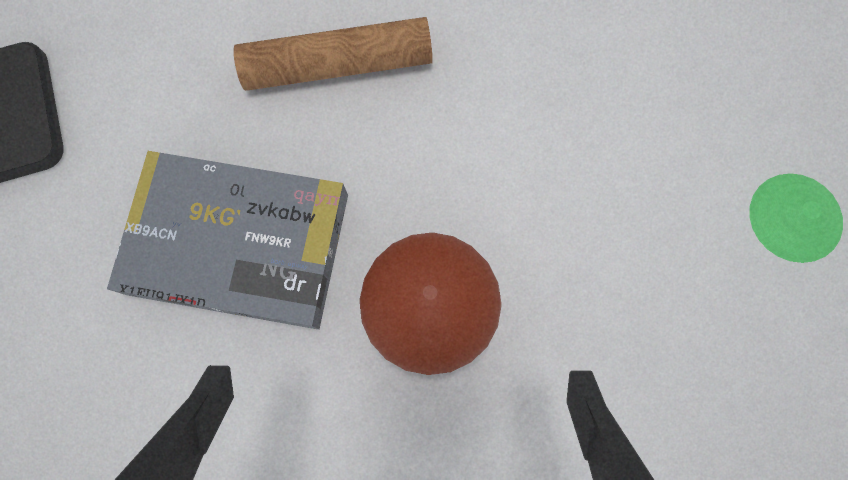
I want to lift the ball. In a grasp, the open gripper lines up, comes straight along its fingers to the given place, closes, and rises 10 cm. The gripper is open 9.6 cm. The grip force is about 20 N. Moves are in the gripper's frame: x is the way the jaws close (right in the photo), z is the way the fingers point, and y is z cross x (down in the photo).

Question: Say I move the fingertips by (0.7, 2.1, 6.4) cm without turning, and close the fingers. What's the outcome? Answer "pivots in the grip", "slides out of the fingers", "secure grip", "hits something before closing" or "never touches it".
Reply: slides out of the fingers

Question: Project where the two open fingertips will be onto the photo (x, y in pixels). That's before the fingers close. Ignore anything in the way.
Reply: (304, 331) and (548, 335)

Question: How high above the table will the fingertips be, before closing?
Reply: 4.9 cm
